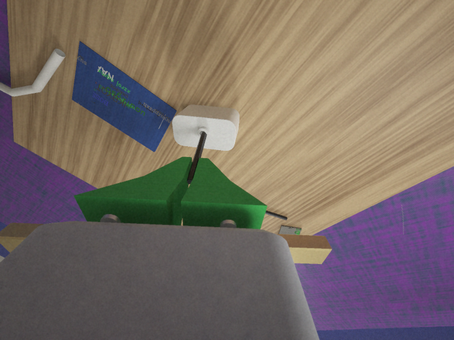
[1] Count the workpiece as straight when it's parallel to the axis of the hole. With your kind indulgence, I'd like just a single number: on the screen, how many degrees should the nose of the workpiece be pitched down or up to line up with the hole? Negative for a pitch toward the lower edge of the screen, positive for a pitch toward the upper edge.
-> -9°
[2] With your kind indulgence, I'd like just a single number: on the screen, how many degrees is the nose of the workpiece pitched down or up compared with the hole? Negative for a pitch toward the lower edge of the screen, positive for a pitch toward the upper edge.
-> +9°
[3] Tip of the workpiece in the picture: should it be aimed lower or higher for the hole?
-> lower
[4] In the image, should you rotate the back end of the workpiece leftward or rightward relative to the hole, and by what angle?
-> Leftward, 5°
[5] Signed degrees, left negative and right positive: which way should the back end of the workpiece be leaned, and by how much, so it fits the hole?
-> -5°
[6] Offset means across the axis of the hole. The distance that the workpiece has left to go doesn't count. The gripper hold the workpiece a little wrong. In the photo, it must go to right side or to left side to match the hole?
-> Left side
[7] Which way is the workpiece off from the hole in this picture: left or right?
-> right
